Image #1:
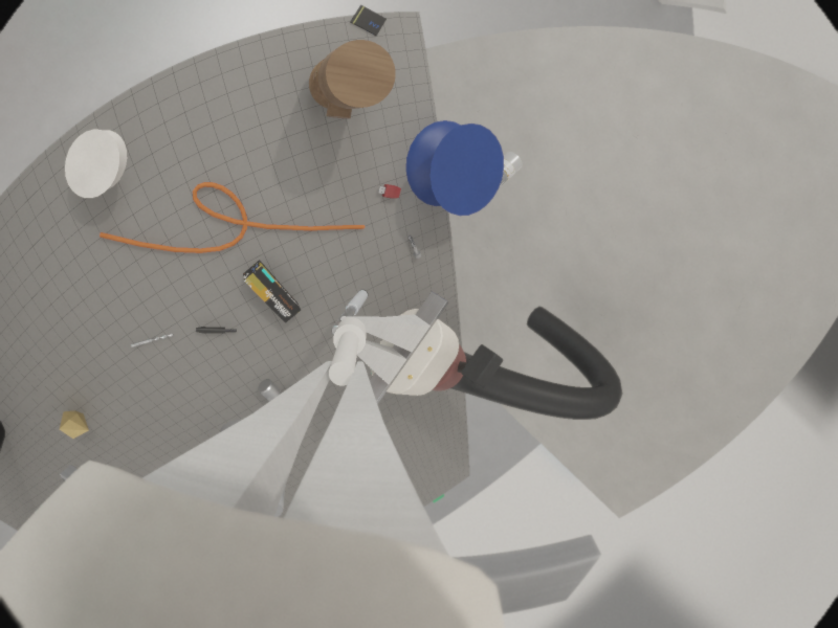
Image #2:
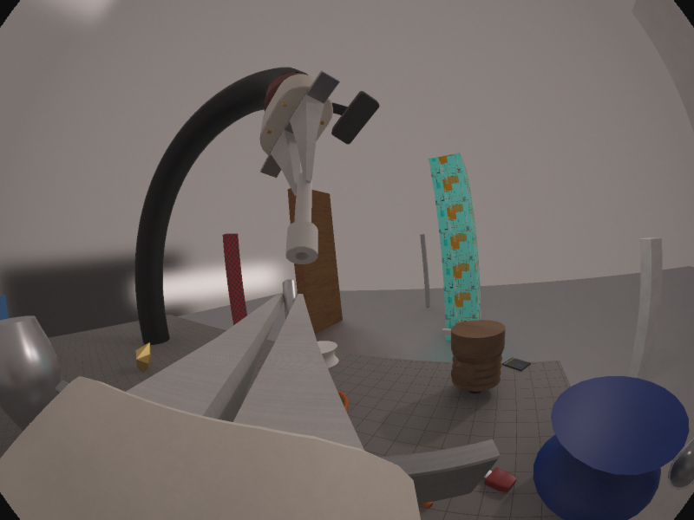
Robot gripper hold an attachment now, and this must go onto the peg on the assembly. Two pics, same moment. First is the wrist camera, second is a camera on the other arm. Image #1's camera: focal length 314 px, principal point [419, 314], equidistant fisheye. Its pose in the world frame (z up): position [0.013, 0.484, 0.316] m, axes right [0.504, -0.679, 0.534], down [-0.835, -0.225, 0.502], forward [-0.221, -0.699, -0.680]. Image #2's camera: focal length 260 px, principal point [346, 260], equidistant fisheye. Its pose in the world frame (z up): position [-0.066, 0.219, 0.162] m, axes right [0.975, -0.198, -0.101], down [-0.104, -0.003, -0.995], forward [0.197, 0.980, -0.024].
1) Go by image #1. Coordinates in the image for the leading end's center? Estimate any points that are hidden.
[351, 331]
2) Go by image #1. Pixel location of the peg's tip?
[336, 331]
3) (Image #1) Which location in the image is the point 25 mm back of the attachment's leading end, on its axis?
[348, 343]
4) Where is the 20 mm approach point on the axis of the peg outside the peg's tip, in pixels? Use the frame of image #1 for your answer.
[328, 341]
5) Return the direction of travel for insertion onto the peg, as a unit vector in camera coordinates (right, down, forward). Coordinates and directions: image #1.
[-0.02, -0.27, 0.96]
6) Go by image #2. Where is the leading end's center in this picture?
[301, 256]
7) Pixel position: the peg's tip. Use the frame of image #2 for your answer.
[288, 282]
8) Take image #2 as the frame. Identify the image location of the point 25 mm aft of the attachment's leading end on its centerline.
[302, 223]
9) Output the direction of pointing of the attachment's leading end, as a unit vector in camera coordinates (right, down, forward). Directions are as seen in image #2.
[0.07, 0.85, -0.53]
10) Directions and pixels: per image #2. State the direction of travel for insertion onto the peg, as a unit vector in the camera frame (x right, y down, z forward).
[0.20, 0.80, -0.57]
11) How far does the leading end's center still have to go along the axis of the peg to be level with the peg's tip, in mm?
10.6 mm
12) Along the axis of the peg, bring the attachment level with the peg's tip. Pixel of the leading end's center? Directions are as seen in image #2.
[303, 271]
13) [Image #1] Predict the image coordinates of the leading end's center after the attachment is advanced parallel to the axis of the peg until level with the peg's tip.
[354, 326]
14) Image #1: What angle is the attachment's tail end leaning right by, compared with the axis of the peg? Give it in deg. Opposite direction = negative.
+7.2
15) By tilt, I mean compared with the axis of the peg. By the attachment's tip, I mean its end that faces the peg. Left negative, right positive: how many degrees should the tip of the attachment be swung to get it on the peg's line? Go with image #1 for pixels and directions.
7.2°
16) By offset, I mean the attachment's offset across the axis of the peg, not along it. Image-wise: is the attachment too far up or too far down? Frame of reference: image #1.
Too far up
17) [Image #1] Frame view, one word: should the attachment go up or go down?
down
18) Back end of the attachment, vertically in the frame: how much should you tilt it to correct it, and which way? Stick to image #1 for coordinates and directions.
3.8°, down
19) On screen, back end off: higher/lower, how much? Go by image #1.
Higher, 3.8°
